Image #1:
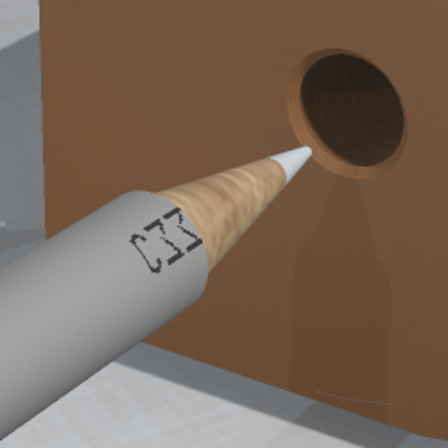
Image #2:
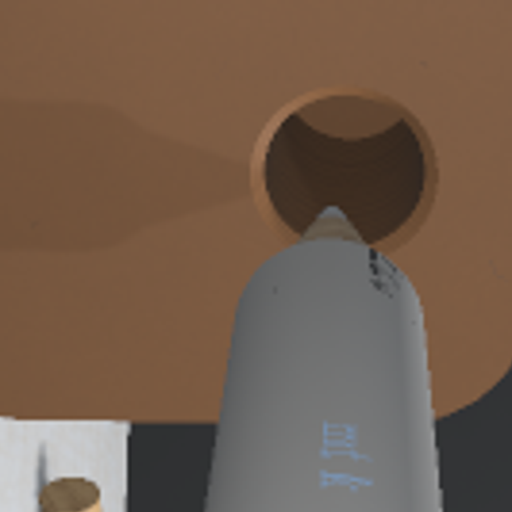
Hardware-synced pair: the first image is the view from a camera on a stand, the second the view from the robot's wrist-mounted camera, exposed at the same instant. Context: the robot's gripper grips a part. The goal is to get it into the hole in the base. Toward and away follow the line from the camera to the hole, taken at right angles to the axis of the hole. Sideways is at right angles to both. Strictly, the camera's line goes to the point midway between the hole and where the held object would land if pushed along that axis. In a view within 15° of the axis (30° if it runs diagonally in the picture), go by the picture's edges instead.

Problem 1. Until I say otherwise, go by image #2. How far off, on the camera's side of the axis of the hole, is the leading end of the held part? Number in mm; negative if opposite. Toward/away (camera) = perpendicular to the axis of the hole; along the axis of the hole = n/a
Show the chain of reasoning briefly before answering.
Image #2: leading end at [332, 213], hole at [344, 176]
Image #1: leading end at [306, 151], hole at [346, 114]
Let g be the gap along the axis, d the offset away from image #2's camera, and s the offset to the right in image #2
s ≈ -0.8 mm
In image #2 it looks 3.3 mm out along the axis: 0.3 g + 0.96 d + 0.01 s = 3.3
In image #1 it looks 6.4 mm out along the axis: 0.62 g - 0.53 d - 0.58 s = 6.4
Solving: g = 9.9 mm, d = 0.4 mm
=> -0.4

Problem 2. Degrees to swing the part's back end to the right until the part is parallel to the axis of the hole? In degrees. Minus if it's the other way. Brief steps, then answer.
Leading end at [332, 213]
50 mm back along its center line: [326, 430]
If it were straight, that would be at [314, 449]
The difference has a component of 10.7 px to the right
At about 15.28 px/mm, that's 10.7 / 15.28 = 0.7 mm
Its back end leans asin(0.7 / 50) = 1° that way, so its leading end points to the left
=> -1

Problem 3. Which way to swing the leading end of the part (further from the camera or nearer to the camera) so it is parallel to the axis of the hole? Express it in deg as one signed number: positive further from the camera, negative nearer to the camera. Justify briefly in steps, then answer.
If it were straight, the part would be seen about 18° from end-on
It's seen about 17° from end-on
Its back end leans 18 - 17 = 1° nearer to the camera, so its leading end points further from the camera
=> -1

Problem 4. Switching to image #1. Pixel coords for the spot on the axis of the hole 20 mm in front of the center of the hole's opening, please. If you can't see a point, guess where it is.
[258, 177]

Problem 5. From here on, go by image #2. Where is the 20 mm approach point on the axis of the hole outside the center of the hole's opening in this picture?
[339, 246]

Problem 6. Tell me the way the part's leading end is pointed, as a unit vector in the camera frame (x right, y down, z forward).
[0.00, -0.22, 0.98]

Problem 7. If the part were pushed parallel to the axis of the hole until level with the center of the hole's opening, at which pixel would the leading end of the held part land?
[334, 179]

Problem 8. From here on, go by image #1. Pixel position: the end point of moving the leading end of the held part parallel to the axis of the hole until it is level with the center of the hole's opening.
[348, 121]

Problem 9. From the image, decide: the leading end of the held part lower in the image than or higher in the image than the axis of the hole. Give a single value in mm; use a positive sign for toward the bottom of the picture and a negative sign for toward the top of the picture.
0.9

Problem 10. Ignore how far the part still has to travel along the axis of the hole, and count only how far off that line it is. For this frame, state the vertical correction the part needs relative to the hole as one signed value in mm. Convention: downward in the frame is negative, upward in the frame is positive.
+0.9 mm
